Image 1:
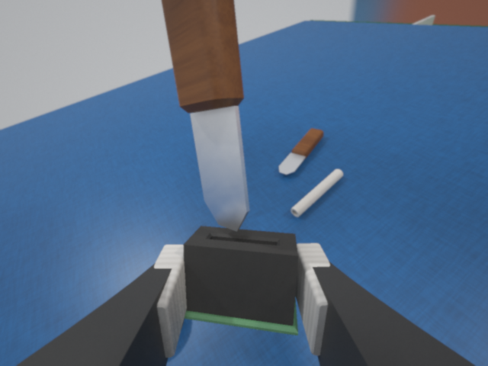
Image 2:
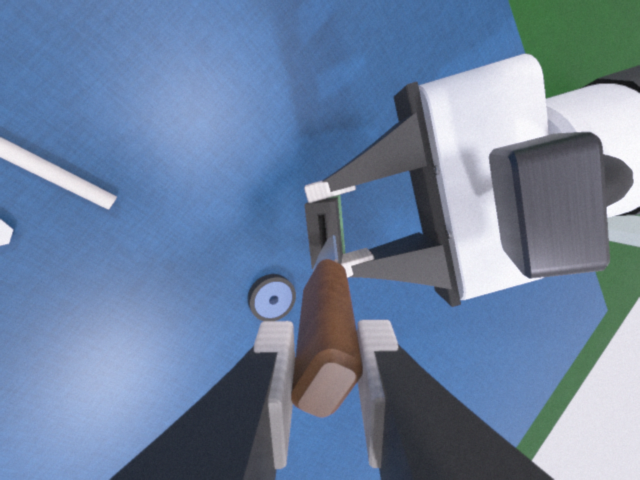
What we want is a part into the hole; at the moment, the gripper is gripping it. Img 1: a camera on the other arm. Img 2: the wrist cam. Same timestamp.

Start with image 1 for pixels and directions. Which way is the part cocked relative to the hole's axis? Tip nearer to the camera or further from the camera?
further
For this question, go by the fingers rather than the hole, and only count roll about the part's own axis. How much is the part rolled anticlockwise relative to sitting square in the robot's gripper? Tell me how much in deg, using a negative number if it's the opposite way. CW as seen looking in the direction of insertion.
-29
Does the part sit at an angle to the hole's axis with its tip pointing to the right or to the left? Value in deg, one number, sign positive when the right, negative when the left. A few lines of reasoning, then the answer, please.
Tip at (228, 227)
50 mm back along its center line: (205, 61)
If it were straight, that would be at (229, 64)
The difference has a component of 23.2 px to the left
At about 3.57 px/mm, that's 23.2 / 3.57 = 6.5 mm
Its rear end leans asin(6.5 / 50) = 7° that way, so its tip points to the right
Answer: 7
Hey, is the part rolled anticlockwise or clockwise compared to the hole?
clockwise
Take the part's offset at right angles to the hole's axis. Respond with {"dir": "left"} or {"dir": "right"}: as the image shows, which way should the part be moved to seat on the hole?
{"dir": "right"}
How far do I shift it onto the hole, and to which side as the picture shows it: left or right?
4.9 mm to the right
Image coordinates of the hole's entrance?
(242, 238)
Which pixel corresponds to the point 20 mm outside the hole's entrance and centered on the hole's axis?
(244, 179)
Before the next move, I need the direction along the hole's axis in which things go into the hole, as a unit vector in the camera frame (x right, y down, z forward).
[-0.02, 0.98, 0.19]
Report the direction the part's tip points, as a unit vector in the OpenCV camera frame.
[0.11, 0.96, 0.27]
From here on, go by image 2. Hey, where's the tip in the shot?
(323, 247)
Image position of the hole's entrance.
(323, 236)
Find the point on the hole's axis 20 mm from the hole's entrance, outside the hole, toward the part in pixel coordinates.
(318, 245)
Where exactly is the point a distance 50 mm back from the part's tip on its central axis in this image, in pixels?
(324, 296)
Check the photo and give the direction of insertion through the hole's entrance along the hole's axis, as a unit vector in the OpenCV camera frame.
[0.11, -0.23, 0.97]
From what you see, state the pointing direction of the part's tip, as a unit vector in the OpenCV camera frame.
[0.01, -0.33, 0.94]
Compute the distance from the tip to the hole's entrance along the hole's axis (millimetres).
3.6 mm
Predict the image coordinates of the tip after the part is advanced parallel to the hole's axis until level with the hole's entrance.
(324, 245)
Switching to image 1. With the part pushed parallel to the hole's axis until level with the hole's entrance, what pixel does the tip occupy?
(228, 237)
